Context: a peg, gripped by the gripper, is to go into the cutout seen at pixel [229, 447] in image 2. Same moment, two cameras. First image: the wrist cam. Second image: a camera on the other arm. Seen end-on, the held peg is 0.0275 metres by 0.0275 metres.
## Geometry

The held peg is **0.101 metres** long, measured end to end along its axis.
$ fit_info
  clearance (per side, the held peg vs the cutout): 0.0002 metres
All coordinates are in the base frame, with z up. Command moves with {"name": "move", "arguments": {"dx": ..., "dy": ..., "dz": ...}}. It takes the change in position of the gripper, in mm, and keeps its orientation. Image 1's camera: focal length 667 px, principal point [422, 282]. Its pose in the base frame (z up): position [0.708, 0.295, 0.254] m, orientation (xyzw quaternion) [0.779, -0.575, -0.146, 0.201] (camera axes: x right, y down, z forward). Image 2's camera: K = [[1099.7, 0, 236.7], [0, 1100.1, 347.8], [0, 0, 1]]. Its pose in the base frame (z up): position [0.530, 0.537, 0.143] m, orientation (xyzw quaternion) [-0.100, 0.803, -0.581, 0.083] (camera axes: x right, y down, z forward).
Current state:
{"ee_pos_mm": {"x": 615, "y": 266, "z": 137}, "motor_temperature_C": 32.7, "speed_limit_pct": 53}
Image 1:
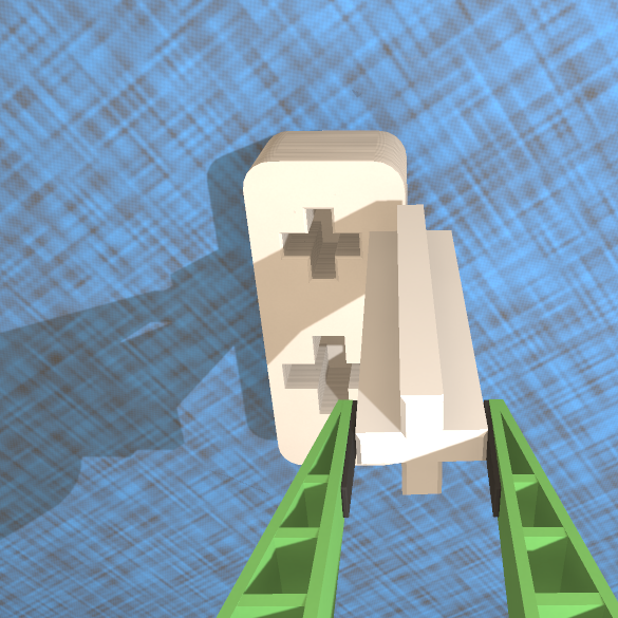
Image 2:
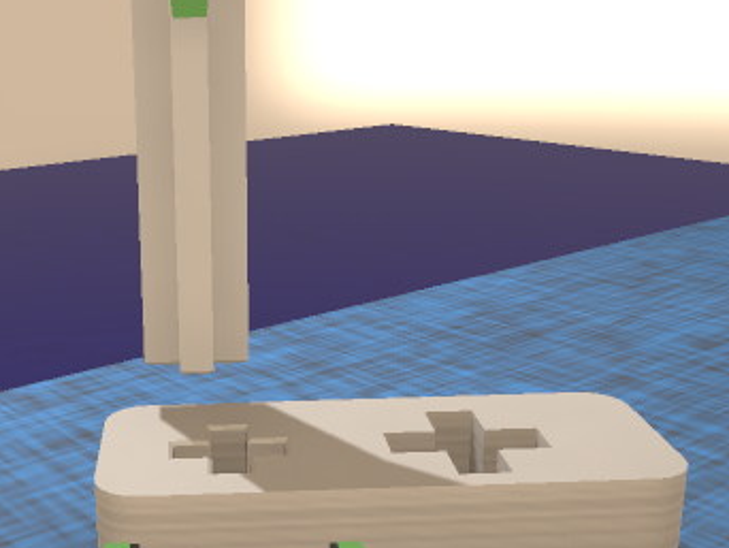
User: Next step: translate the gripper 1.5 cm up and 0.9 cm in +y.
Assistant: {"name": "move", "arguments": {"dx": 0, "dy": 9, "dz": 15}}
